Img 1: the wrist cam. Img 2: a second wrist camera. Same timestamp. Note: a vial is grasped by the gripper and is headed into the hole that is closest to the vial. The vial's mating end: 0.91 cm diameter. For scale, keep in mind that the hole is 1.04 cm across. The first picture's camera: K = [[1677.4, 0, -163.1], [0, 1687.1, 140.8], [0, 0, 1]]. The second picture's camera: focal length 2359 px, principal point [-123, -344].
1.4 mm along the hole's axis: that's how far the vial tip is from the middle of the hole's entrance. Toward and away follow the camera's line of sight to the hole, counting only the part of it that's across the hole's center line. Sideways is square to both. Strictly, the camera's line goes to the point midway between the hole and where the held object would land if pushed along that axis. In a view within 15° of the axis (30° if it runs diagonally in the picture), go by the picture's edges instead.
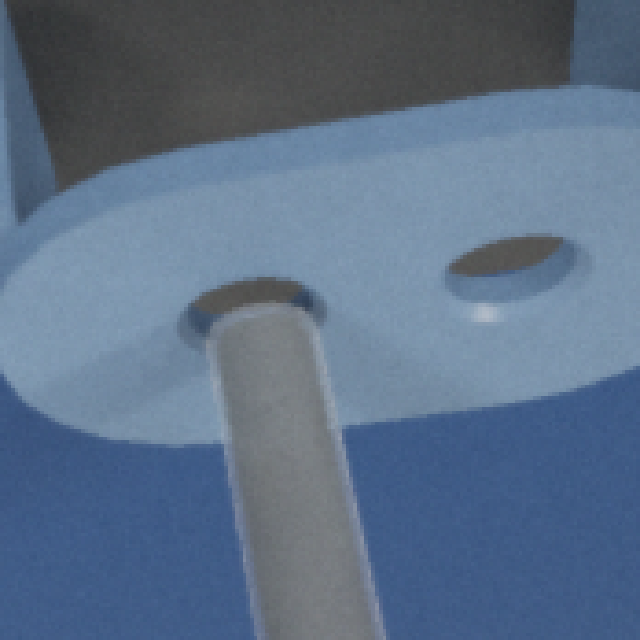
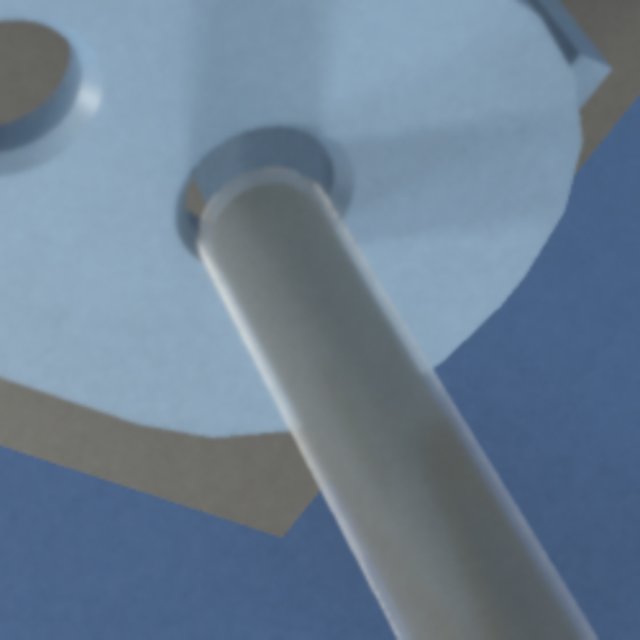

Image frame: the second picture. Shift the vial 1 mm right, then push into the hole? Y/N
Yes. It's already straight, so go ahead.
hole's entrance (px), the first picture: [251, 320]
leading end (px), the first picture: [259, 328]
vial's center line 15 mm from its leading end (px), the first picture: [292, 495]
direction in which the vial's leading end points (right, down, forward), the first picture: [-0.02, -0.80, 0.60]
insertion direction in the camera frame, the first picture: [-0.01, -0.78, 0.63]
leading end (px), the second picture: [259, 218]
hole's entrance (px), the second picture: [265, 199]
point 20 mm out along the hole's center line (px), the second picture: [377, 416]
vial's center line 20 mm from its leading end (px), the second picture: [378, 431]
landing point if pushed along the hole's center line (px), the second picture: [252, 205]
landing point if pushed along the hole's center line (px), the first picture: [257, 314]
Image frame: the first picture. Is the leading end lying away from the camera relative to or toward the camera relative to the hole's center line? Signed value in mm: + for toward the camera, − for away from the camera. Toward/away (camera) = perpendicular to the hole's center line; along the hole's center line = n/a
1
